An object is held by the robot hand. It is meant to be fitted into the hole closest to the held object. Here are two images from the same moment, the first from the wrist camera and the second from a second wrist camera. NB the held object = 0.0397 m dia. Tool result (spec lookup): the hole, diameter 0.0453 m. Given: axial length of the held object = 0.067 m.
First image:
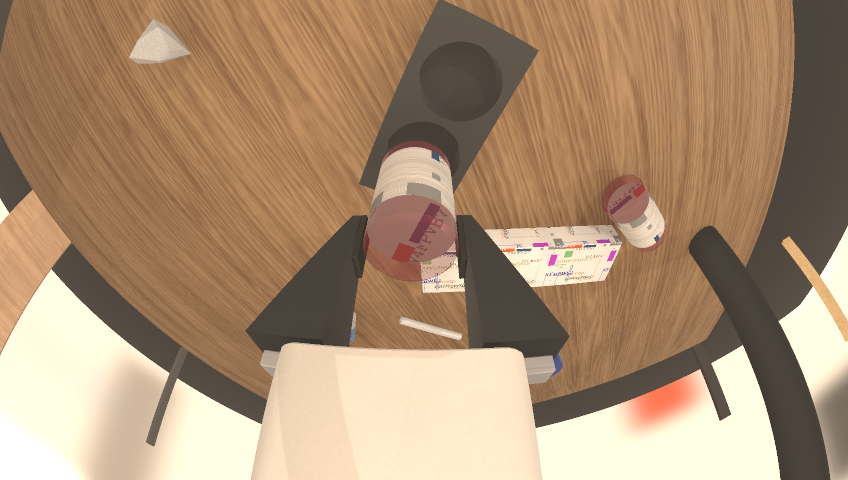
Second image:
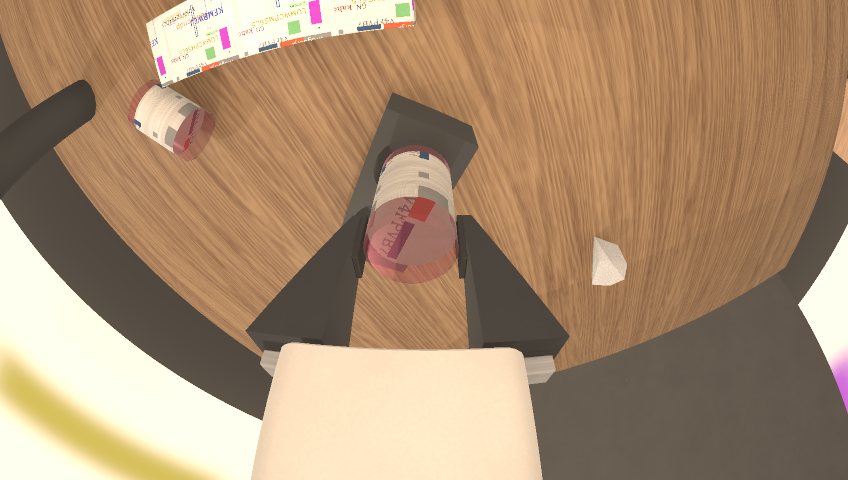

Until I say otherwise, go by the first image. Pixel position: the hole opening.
(422, 157)
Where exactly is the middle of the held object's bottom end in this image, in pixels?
(415, 170)
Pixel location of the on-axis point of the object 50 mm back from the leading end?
(411, 227)
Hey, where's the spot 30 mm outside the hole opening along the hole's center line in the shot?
(421, 183)
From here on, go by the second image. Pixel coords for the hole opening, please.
(410, 173)
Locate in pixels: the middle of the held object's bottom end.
(415, 174)
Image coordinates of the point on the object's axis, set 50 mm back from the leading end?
(412, 229)
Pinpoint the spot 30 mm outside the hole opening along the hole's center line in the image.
(407, 201)
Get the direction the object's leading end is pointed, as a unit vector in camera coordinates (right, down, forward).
[0.00, -0.64, 0.77]
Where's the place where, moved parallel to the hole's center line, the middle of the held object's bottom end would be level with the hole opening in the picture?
(416, 167)
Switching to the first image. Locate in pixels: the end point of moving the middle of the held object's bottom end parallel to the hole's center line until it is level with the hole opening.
(416, 163)
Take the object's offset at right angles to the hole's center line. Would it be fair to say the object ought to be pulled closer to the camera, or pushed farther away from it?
pulled
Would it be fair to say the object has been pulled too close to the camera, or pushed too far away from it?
pushed
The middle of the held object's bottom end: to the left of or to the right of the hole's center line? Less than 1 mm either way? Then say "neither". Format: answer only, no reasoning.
Left
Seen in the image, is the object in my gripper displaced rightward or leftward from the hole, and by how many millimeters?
Leftward, 3.6 mm
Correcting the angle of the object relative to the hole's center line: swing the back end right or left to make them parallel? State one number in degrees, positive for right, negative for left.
0
